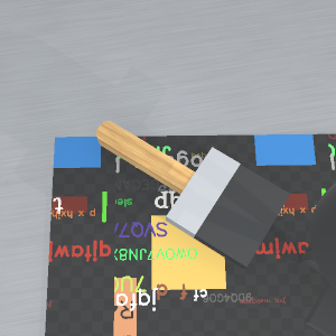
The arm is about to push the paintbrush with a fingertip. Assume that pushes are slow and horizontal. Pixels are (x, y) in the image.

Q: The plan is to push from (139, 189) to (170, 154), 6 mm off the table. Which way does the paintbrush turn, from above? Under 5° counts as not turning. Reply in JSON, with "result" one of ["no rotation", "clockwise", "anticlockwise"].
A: {"result": "clockwise"}
